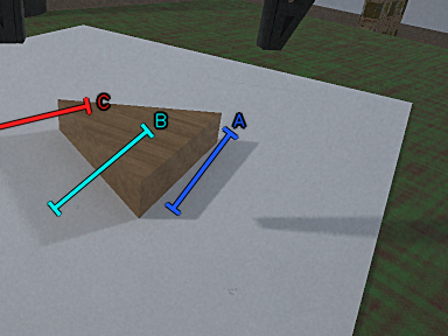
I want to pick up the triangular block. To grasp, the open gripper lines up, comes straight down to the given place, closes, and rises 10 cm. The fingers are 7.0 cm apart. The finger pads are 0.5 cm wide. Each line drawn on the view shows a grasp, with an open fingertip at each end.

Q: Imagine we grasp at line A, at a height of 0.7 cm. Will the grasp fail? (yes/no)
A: yes
